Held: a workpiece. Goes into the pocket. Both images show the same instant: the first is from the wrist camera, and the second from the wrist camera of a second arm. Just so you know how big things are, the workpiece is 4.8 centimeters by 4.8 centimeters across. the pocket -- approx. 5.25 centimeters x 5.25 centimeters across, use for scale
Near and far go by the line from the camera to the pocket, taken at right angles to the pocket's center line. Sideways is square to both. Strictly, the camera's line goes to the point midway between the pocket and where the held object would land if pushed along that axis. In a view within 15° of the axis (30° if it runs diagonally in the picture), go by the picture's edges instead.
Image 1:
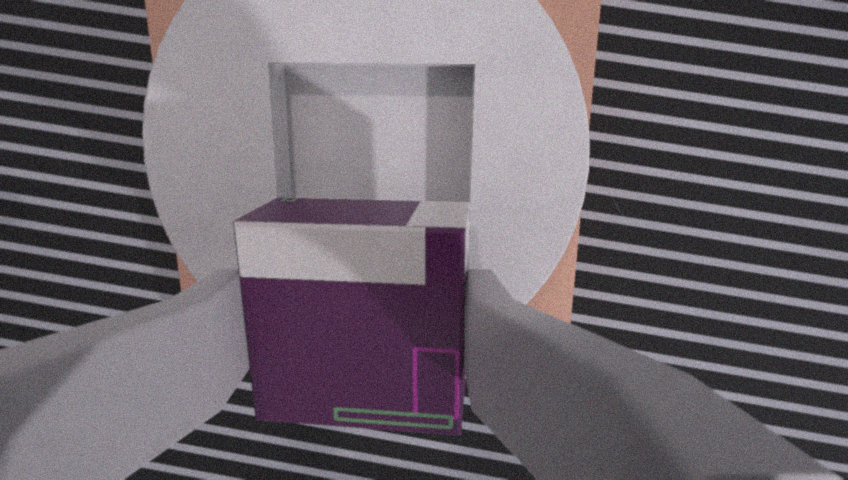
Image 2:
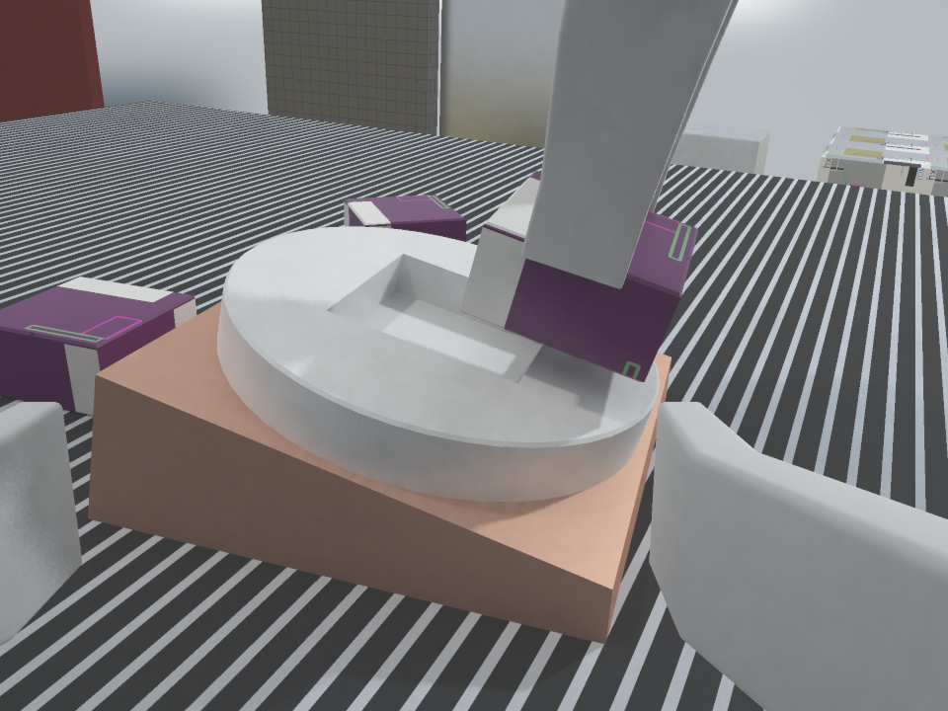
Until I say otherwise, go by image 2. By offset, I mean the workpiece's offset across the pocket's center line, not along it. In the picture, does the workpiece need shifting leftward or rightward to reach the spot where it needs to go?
It needs shifting leftward.
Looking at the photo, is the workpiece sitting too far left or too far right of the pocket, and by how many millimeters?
Too far right, 30.0 mm
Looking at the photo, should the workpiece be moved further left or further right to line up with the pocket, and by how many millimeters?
Further left, 30.0 mm
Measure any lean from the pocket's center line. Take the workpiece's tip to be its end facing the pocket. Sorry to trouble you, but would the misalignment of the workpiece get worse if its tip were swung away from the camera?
Yes
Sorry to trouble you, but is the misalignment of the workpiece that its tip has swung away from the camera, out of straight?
Yes
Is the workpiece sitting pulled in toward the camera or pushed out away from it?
Pulled in toward the camera, 2.7 mm.
